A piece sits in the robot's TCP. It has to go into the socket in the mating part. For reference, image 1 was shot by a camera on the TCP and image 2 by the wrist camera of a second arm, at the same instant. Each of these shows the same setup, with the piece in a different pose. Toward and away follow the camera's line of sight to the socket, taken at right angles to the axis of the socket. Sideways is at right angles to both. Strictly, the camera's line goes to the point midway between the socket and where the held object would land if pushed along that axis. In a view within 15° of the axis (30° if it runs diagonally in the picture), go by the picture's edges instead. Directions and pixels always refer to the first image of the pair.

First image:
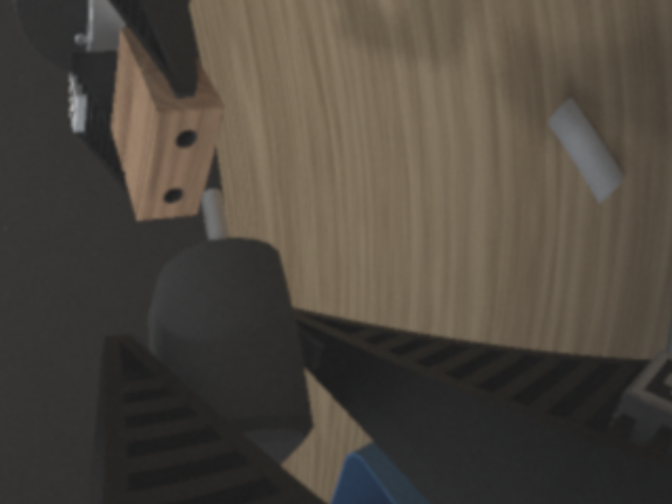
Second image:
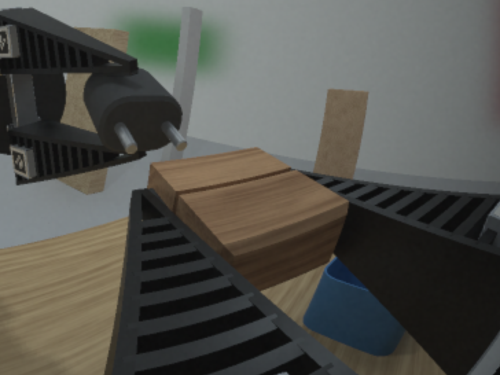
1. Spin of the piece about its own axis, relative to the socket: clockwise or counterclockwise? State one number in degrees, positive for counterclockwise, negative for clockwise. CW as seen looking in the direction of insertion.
+2
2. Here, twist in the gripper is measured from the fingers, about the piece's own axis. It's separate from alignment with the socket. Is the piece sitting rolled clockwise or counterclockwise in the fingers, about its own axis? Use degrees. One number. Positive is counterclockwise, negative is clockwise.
+11
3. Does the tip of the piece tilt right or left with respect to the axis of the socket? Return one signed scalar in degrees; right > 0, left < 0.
+8
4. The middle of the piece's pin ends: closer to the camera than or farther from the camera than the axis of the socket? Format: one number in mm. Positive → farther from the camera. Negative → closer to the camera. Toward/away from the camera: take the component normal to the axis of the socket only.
-6

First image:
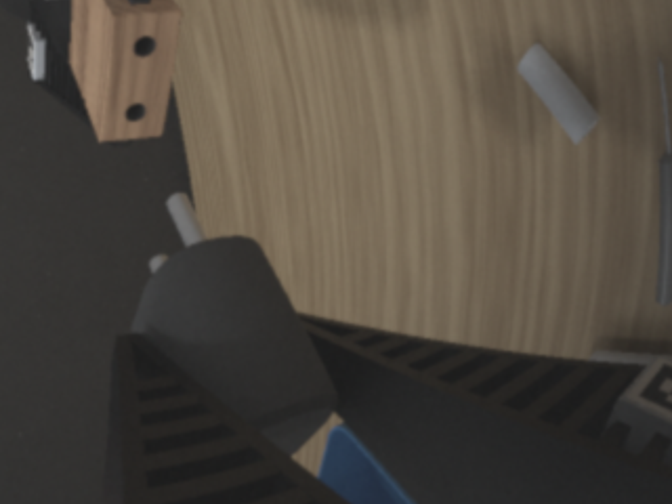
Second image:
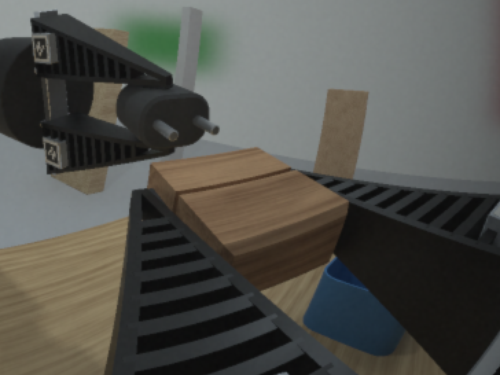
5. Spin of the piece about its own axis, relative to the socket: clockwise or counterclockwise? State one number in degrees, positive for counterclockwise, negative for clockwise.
0
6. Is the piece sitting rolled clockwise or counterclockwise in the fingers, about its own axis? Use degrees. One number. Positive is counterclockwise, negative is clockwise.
+7
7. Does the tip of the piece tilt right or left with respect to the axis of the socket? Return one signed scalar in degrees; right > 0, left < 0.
-2
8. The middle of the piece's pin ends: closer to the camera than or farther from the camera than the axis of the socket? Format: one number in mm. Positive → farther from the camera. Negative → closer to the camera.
+13

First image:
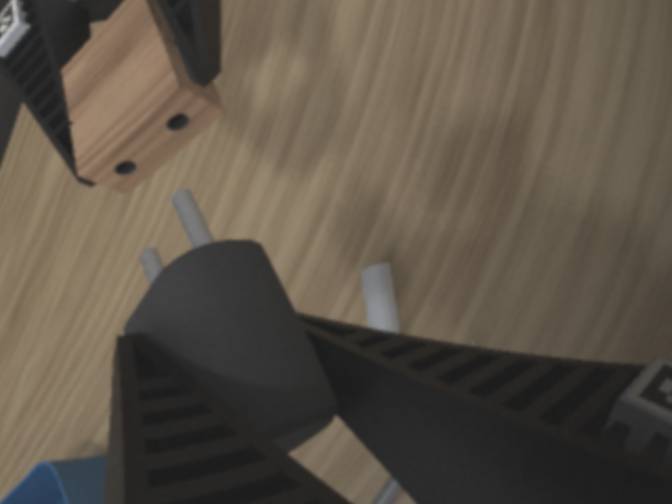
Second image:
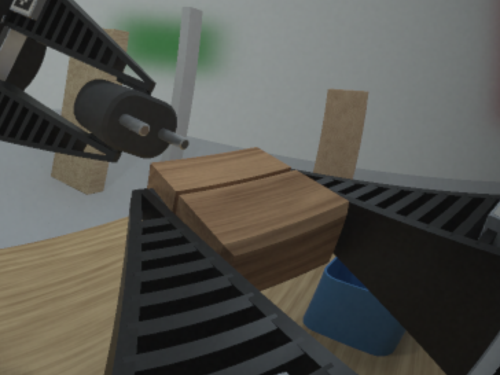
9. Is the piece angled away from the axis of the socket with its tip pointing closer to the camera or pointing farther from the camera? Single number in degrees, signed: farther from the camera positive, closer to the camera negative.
+1
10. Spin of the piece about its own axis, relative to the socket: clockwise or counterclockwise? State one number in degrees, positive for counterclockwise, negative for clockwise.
+24
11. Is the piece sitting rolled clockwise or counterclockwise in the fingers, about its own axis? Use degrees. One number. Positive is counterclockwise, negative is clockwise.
-2
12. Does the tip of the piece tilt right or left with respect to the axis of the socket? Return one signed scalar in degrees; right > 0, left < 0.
-9
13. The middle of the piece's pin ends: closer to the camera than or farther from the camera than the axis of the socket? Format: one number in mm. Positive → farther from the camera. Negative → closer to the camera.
-5

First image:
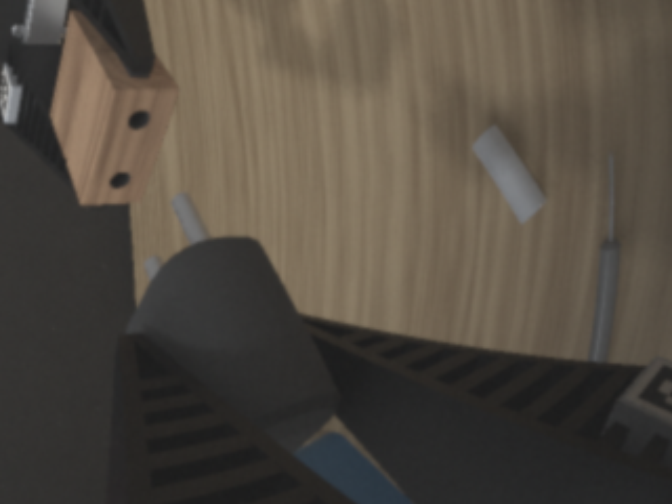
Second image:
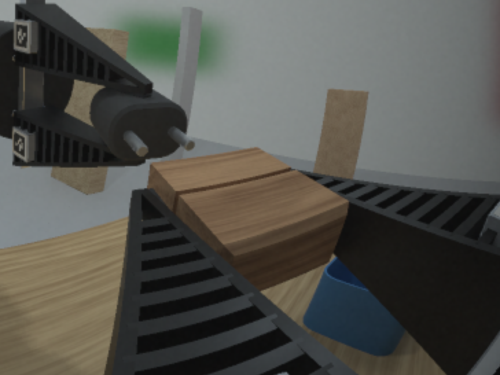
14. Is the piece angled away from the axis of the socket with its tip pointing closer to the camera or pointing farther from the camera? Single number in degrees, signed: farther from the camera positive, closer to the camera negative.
0
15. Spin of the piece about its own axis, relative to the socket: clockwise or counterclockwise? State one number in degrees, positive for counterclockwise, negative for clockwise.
0
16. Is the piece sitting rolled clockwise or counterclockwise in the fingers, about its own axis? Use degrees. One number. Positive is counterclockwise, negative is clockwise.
0
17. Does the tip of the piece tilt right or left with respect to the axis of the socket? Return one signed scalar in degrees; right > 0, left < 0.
0
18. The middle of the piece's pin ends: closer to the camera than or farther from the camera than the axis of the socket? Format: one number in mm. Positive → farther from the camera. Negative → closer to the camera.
0

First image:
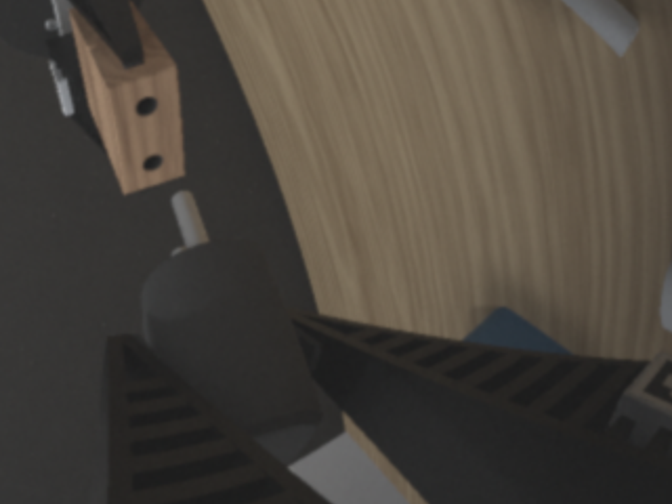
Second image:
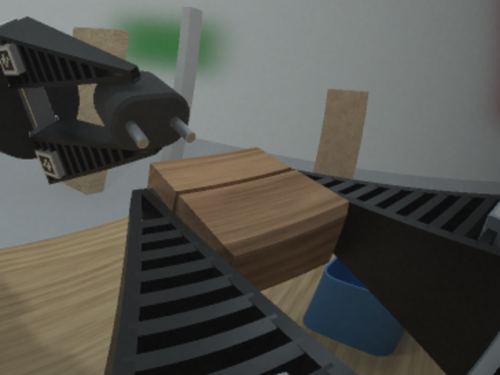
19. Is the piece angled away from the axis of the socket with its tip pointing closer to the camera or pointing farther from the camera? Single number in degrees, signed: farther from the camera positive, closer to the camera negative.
0
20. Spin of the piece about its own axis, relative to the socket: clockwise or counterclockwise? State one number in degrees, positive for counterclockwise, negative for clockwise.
-1
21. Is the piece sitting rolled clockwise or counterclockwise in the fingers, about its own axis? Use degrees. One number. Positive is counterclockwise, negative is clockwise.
+20
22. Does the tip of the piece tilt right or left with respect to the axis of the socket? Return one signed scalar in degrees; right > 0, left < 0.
+4
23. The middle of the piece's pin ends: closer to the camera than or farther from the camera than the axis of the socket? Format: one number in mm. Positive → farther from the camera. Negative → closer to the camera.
0
